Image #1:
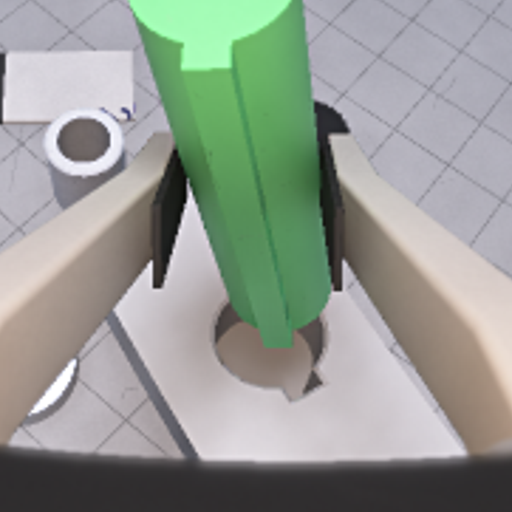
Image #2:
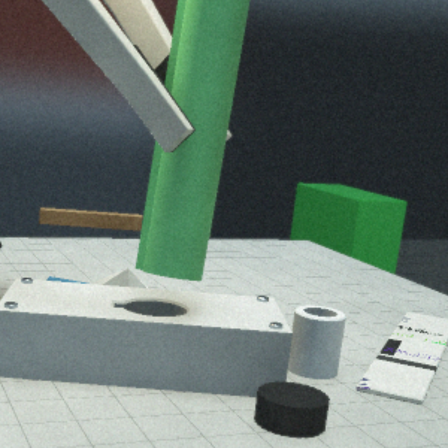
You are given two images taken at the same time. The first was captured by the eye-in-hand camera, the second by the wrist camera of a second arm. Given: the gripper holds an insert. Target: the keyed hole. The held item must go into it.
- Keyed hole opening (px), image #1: (270, 333)
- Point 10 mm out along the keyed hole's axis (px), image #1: (273, 319)
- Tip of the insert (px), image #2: (172, 275)
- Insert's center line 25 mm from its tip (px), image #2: (182, 211)
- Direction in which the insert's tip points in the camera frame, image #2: [-0.16, 0.98, 0.14]
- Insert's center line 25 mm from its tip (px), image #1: (269, 238)
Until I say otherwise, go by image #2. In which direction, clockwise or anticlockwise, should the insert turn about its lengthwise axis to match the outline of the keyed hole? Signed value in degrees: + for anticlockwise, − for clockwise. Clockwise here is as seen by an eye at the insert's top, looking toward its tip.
32
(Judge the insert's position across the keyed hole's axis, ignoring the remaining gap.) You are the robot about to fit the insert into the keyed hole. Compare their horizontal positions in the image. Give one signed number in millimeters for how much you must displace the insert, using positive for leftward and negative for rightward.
+6 mm
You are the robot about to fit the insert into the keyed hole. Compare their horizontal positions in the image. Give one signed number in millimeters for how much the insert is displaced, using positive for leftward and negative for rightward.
-6 mm
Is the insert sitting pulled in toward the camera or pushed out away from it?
Pulled in toward the camera, 4 mm.
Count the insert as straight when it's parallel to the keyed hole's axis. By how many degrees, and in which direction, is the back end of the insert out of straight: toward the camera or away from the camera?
9°, away from the camera
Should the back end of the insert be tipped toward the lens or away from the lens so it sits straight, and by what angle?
Toward the lens, 9°
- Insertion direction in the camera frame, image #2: [-0.07, 0.96, 0.28]
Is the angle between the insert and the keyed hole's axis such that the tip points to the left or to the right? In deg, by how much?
4° left
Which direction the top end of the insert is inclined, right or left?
It is inclined to the right.
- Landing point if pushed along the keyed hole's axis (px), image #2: (169, 310)
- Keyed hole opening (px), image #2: (155, 306)
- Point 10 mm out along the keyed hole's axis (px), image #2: (157, 282)
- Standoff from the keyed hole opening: 14 mm
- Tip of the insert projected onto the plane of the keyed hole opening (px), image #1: (274, 307)
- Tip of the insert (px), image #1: (279, 284)
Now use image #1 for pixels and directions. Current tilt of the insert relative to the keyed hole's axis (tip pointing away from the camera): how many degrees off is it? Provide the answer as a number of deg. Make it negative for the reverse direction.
3
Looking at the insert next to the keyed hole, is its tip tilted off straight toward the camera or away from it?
Its tip is tilted off away from the camera.
